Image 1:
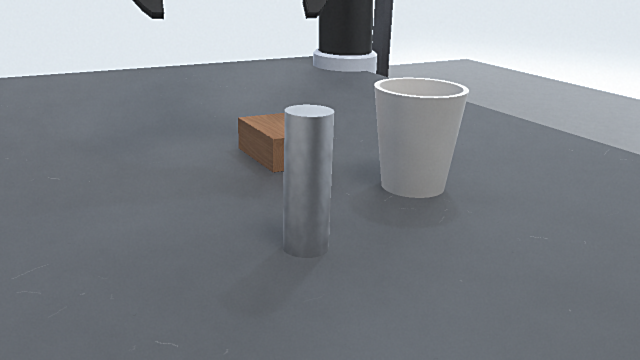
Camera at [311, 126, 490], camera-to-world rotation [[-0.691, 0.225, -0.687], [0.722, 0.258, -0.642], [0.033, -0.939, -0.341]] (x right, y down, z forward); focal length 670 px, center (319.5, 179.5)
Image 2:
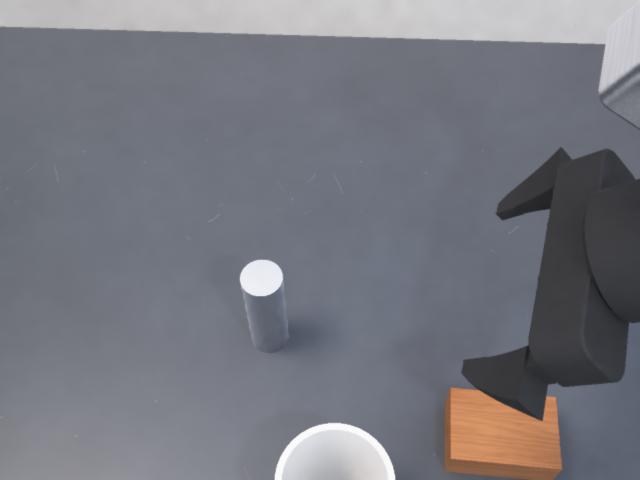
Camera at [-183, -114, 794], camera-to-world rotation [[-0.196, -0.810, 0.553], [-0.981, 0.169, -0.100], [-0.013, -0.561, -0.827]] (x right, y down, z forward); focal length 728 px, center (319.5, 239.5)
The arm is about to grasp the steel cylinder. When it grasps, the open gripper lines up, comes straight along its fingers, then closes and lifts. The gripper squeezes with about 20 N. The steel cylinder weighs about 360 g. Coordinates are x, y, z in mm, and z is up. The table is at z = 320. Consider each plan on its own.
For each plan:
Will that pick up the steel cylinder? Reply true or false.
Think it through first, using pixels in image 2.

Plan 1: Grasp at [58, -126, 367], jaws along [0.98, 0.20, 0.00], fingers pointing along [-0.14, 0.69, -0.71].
Open fingertips: [249, 245] and [302, 365]
Their height above the table: 47 mm
Way in: clear.
The fingers overlap it by 14 mm from their tips.
Width at the pads: 24 mm
Once gripped, the pads press on it about 15° from head-on.
Weight: about 360 g
Center of mass: [266, 309]
The pads can hold that.
Answer: true

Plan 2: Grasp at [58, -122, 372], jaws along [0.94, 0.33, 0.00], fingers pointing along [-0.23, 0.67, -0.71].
Open fingertips: [233, 246] and [304, 359]
Their height above the table: 52 mm
Way in: clear.
The fingers overlap it by 20 mm from their tips.
Width at the pads: 26 mm
Once gripped, the pads press on it head-on.
Weight: about 360 g
Center of mass: [266, 309]
The pads can hold that.
Answer: true

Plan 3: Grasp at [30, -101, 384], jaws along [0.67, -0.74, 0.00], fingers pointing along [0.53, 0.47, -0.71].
Open fingertips: [185, 396] and [289, 280]
Their height above the table: 64 mm
Way in: clear.
The fingers overlap it by 11 mm from their tips.
They only catch its edge, so the first finger pushes it aside.
Answer: false

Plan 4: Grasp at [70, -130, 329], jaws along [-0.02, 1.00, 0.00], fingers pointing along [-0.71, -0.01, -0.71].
Open fingertips: [212, 327] and [347, 300]
Their height above the table: 9 mm
Way in: clear.
The fingers overlap it by 6 mm from their tips.
They only catch its edge, so the first finger pushes it aside.
Answer: false

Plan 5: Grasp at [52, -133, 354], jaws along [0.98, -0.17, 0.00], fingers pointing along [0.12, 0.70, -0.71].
Open fingertips: [287, 255] and [286, 386]
Their height above the table: 34 mm
Way in: clear.
The fingers overlap it by 3 mm from their tips.
They meet a corner or a slope.
That's too steep for friction to hold.
Answer: false

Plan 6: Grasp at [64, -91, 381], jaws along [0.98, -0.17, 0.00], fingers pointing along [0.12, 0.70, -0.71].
Open fingertips: [222, 230] and [214, 364]
Their height above the table: 61 mm
Way in: clear.
The fingers overlap it by 33 mm from their tips.
Width at the pads: 24 mm
Once gripped, the pads press on it head-on.
Weight: about 360 g
Center of mass: [266, 309]
The pads can hold that.
Answer: true
